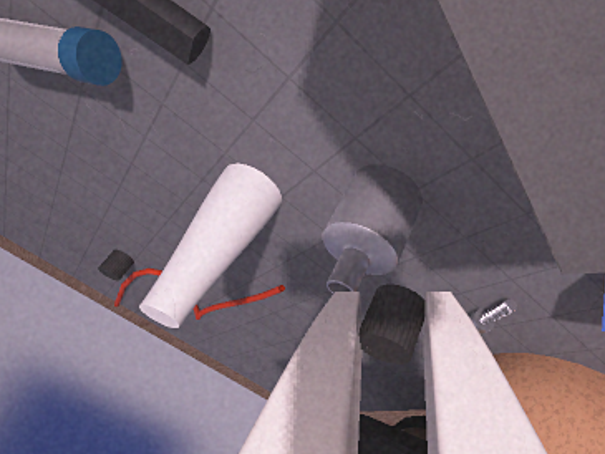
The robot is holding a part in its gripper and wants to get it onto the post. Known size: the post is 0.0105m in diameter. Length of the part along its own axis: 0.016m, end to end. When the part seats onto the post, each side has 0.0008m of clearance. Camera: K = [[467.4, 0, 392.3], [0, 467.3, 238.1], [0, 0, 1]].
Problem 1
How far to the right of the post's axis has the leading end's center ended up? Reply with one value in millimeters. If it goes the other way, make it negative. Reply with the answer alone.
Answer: 18.9
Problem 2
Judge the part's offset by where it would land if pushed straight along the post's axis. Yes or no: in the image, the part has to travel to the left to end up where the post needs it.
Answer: Yes
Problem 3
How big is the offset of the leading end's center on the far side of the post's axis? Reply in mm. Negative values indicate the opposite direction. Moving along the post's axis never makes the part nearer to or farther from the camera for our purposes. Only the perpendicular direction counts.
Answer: -23.4
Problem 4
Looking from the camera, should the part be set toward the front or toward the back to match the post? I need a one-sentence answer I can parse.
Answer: It should be set toward the back.
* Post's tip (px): [340, 290]
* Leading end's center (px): [401, 300]
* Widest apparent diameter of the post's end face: 31 px
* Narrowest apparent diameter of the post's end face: 14 px
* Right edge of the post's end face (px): [354, 296]
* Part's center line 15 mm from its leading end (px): [384, 346]
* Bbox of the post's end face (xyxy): [325, 280, 354, 299]
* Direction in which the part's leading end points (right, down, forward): [0.33, -0.75, 0.58]
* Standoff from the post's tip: 6.8 mm
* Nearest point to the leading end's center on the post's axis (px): [332, 306]
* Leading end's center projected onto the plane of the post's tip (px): [408, 281]
